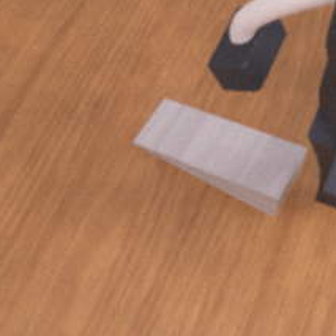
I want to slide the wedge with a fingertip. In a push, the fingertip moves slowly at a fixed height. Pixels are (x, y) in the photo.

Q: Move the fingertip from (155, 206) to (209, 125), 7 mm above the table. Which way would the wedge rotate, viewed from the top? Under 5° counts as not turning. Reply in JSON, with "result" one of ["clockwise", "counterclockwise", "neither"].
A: {"result": "clockwise"}
